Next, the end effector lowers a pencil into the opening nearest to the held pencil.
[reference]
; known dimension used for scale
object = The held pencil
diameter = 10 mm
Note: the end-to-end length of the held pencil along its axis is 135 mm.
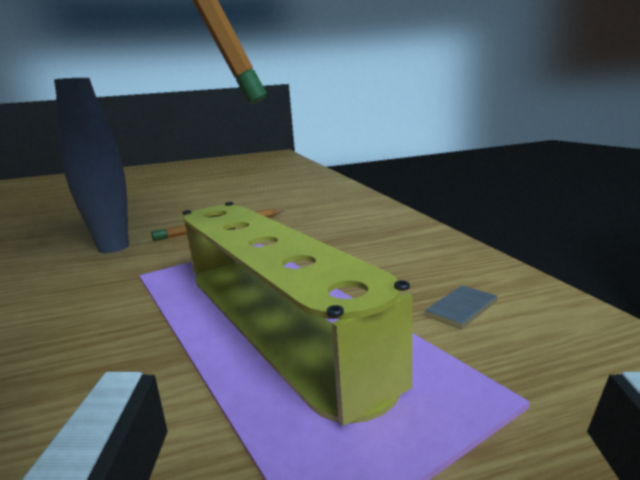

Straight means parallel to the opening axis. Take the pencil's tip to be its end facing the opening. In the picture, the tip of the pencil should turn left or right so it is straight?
left

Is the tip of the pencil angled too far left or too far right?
Too far right

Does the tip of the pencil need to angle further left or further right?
Further left

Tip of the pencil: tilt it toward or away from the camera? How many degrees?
Away, 5°

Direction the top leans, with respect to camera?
Away from the camera.

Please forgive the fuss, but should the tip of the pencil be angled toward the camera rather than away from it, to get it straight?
No

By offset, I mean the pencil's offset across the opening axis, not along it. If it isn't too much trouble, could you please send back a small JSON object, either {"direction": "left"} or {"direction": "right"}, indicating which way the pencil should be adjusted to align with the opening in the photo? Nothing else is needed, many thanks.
{"direction": "left"}

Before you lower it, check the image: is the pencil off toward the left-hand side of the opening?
No

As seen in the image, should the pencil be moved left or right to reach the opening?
Left
